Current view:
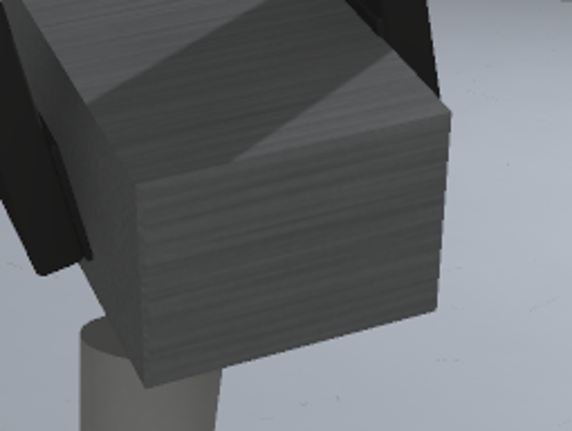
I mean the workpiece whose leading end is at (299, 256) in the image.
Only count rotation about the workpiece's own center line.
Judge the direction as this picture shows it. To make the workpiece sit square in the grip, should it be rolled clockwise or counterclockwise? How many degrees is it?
11° counterclockwise
